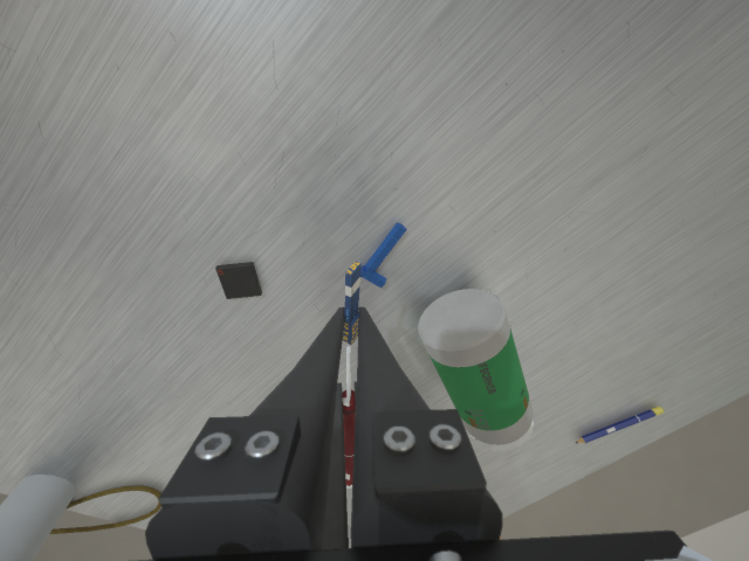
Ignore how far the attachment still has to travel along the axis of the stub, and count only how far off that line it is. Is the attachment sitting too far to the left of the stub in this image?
No
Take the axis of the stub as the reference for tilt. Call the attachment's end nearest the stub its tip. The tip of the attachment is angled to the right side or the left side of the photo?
It is angled to the left side.
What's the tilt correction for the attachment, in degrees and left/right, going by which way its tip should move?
2° right
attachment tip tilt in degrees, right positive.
-2
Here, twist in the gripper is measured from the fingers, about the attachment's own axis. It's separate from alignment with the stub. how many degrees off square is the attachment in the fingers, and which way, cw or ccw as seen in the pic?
27° cw
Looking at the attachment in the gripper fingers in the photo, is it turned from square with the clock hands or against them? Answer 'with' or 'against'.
with
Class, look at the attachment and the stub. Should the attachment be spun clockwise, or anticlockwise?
anticlockwise
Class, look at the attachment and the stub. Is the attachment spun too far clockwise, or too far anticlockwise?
clockwise
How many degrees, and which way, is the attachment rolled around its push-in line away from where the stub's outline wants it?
26° clockwise.
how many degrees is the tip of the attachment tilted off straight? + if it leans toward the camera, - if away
-12°
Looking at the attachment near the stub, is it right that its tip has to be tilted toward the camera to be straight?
Yes
